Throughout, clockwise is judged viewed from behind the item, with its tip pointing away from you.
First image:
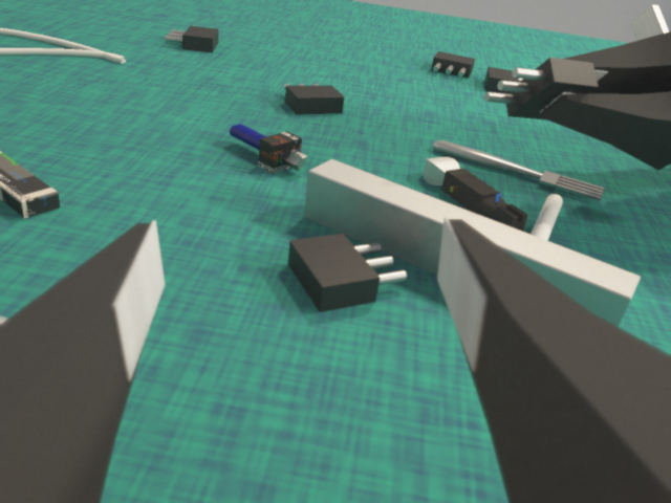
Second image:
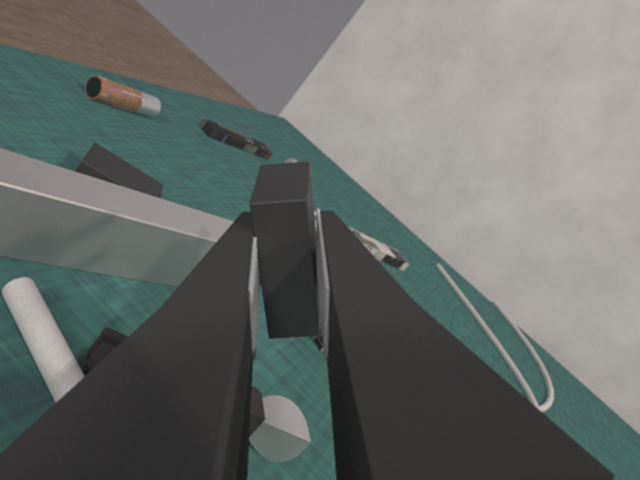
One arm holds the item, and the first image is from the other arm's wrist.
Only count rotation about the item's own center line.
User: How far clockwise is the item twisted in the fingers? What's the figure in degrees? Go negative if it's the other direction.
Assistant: -5

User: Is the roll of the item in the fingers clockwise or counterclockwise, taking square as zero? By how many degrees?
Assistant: Counterclockwise, 5°
